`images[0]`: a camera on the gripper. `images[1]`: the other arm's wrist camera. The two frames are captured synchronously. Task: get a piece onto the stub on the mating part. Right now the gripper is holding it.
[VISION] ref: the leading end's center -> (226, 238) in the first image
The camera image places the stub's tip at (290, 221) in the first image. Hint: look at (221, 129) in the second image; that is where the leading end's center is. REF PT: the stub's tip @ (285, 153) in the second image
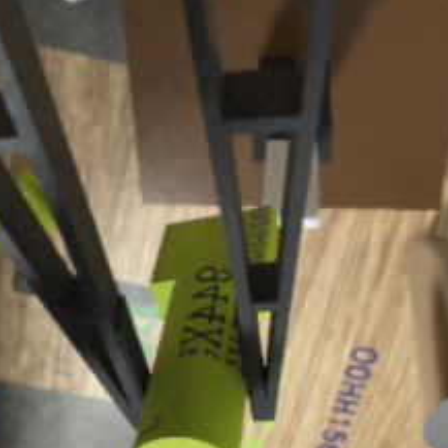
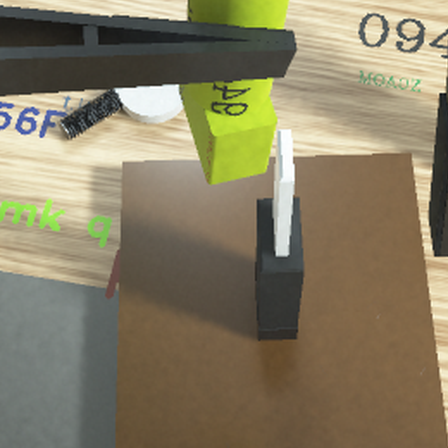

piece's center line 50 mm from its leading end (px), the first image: (188, 441)
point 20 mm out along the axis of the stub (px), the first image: (289, 271)
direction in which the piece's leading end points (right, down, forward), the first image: [0.06, -0.69, 0.72]
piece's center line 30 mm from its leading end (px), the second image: (233, 34)
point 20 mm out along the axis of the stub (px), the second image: (289, 101)
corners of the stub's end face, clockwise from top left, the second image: (280, 130), (287, 130), (290, 176), (283, 176)
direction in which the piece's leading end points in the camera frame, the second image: [-0.11, 0.43, 0.90]
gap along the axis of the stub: 30 mm
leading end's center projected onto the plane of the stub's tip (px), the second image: (225, 204)
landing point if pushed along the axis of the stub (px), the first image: (236, 166)

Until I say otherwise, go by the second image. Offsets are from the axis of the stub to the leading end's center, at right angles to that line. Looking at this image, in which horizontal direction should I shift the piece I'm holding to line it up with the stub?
To the right.

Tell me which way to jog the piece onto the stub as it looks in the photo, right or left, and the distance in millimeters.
Right, 13 millimeters

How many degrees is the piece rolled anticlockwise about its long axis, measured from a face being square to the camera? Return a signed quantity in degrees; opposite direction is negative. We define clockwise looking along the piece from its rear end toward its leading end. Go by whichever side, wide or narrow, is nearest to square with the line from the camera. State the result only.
22.2

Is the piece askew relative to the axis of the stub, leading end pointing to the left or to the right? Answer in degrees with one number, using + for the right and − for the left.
-4.9

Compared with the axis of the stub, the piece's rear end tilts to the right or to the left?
right

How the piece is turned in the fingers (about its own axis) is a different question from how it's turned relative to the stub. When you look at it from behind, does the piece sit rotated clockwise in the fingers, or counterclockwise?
counterclockwise

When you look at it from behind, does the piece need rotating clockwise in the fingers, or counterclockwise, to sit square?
clockwise

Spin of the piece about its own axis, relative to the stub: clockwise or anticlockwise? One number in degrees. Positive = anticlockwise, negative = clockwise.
14.7

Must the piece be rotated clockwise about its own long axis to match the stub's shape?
yes

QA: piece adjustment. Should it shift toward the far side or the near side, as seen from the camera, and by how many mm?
Far side, 13 mm

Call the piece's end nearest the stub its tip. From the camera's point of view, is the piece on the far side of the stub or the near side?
The near side

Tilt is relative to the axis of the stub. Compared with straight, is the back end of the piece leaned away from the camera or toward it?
Toward the camera

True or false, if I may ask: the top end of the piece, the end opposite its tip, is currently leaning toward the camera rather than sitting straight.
True

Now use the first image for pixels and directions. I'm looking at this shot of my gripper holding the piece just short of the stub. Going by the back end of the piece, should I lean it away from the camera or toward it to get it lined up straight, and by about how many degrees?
Toward the camera, 4.9°

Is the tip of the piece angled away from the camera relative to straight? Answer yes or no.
no
